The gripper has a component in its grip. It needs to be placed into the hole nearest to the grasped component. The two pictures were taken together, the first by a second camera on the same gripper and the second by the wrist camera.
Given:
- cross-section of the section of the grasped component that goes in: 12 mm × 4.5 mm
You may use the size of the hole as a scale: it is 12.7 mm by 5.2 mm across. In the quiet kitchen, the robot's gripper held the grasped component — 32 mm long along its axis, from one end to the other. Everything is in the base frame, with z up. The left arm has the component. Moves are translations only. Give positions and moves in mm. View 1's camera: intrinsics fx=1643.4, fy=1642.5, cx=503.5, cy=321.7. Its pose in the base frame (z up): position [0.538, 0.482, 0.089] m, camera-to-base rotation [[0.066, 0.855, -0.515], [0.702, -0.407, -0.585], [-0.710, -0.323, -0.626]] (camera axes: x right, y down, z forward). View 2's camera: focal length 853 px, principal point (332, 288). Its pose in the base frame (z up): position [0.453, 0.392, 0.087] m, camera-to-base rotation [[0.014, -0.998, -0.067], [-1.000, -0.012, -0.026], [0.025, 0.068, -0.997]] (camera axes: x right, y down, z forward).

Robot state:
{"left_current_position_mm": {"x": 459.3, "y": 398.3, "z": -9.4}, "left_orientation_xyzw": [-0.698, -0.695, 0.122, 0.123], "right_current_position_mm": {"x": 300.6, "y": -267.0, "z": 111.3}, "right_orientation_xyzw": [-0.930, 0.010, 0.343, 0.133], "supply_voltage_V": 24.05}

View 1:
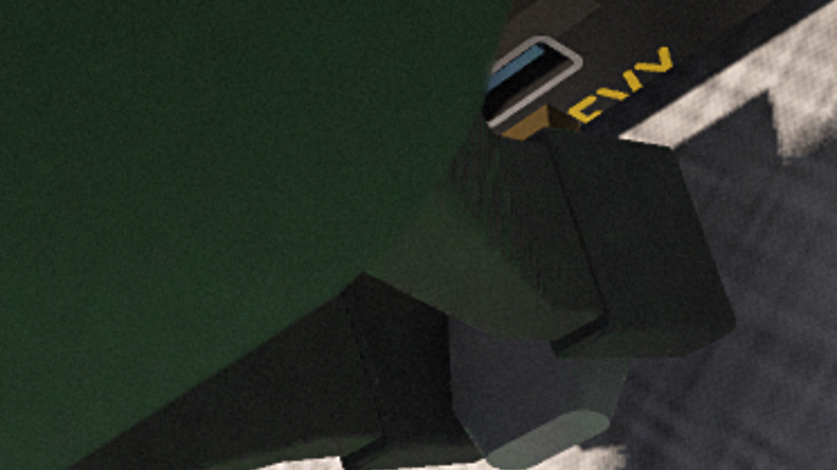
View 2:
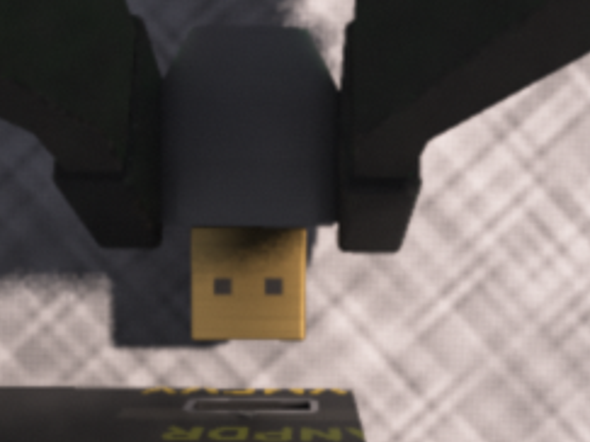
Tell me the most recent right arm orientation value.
[-0.930, 0.010, 0.343, 0.133]
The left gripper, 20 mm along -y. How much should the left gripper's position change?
{"x": 0.0, "y": -20.0, "z": 0.0}
